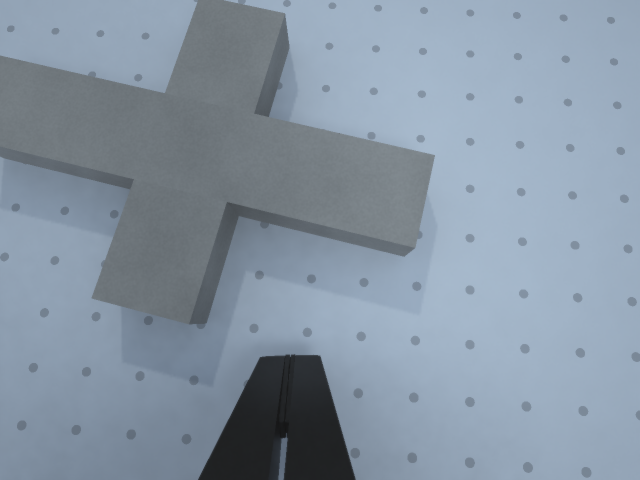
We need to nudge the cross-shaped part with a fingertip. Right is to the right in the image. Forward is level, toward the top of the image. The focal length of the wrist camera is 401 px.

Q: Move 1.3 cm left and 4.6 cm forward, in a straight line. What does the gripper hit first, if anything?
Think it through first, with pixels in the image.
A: Path of the gripper's tip: [291, 361] to [251, 203]
Height above the table: 0.7 cm to 0.7 cm
After 4.0 cm, a finger hits the cross-shaped part at [283, 218].
Answer: The cross-shaped part

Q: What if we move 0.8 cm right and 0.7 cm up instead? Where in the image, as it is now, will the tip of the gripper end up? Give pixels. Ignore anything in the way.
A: [317, 364]
